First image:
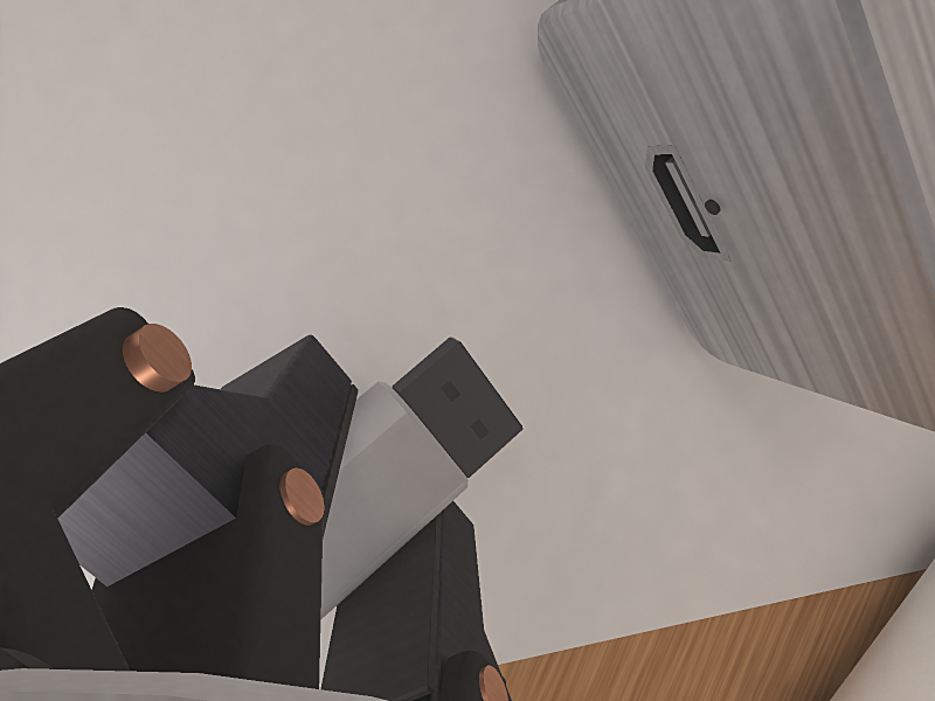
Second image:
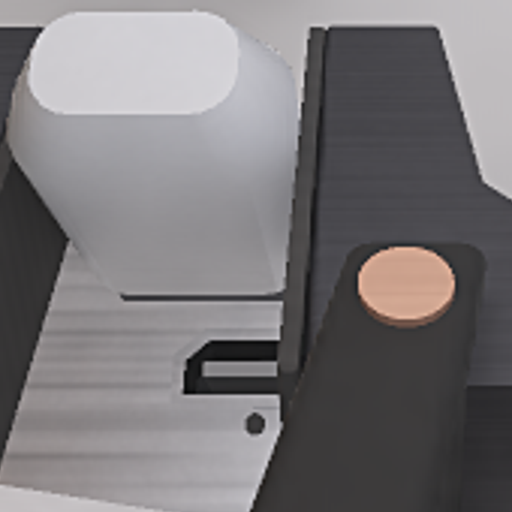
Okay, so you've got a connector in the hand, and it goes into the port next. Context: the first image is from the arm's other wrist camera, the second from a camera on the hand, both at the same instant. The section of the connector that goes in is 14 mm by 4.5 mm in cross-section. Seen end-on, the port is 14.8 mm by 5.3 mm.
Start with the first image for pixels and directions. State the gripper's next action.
It's lined up and straight, so guide it straight in.
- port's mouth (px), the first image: x=683, y=204
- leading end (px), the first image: x=485, y=380
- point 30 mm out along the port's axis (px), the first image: x=506, y=359
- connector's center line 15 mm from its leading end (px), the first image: x=386, y=466
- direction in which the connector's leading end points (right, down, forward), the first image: [0.75, -0.64, 0.17]
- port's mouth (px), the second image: x=258, y=367
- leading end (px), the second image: x=217, y=272
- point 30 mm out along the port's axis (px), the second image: x=224, y=282
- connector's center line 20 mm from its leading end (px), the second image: x=181, y=180
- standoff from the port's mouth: 33.6 mm
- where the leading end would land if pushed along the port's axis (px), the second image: x=256, y=370
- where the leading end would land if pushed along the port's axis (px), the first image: x=685, y=205
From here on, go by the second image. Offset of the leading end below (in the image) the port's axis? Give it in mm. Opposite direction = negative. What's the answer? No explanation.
0.3
